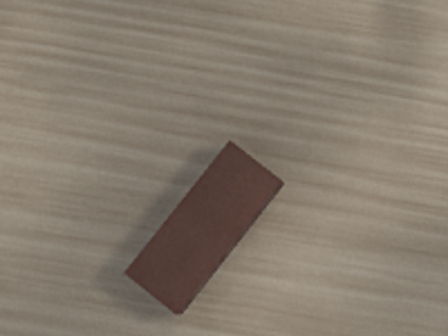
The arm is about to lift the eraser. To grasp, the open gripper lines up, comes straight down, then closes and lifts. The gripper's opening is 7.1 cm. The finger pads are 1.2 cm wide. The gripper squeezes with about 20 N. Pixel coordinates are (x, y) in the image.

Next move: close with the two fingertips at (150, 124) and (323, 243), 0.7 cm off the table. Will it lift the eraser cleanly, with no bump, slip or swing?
Yes.
